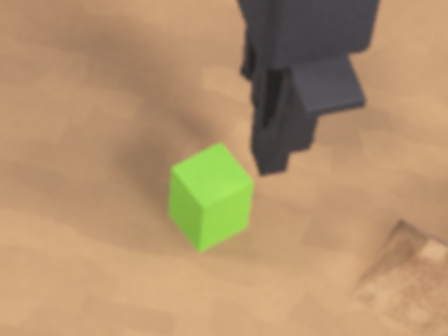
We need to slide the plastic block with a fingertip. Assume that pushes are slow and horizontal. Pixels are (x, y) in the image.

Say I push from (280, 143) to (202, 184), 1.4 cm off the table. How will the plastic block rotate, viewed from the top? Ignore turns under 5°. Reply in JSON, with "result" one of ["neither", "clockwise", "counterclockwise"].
{"result": "counterclockwise"}
